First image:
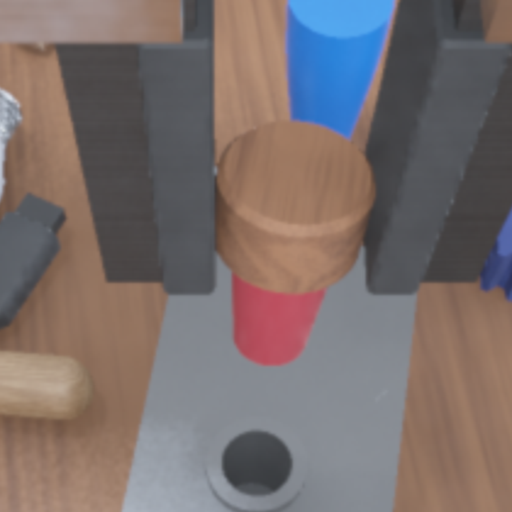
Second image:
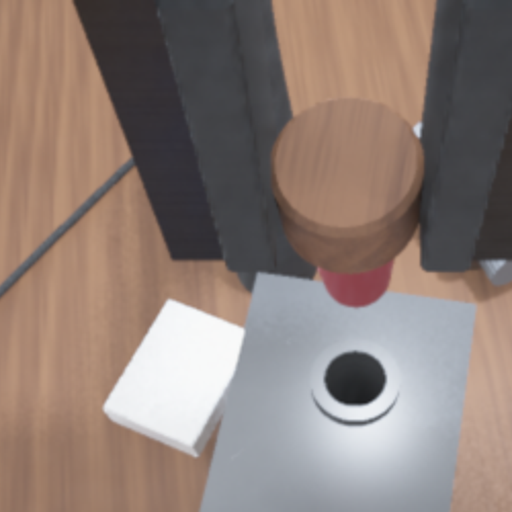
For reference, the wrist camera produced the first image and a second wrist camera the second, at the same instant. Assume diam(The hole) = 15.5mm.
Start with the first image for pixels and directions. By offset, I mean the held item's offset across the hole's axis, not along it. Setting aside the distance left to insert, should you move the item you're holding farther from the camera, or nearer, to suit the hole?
Nearer
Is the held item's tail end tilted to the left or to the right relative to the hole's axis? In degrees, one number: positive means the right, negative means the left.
2
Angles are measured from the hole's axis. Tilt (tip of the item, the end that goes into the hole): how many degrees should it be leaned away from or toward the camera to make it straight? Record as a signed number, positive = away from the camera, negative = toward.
9°
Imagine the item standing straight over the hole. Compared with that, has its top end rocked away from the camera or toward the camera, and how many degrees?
Away from the camera, 9 degrees.
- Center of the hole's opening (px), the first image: (256, 463)
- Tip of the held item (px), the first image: (269, 336)
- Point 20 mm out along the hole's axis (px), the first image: (261, 423)
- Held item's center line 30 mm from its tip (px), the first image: (294, 189)
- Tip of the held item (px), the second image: (357, 275)
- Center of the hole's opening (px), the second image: (355, 378)
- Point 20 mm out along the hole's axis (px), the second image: (356, 336)
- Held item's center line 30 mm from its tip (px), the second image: (347, 175)
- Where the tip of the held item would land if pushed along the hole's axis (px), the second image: (354, 390)
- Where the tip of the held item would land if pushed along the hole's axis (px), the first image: (257, 449)
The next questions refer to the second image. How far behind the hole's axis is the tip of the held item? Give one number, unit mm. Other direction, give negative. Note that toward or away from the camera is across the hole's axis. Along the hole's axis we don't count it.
-3.3
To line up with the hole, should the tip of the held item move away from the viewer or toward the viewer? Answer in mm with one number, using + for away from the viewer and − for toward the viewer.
3.3
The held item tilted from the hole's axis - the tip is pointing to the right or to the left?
Right
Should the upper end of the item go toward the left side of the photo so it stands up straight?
No
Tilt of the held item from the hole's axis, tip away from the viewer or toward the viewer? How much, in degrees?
Away, 9°
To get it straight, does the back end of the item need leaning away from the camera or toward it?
Away from the camera
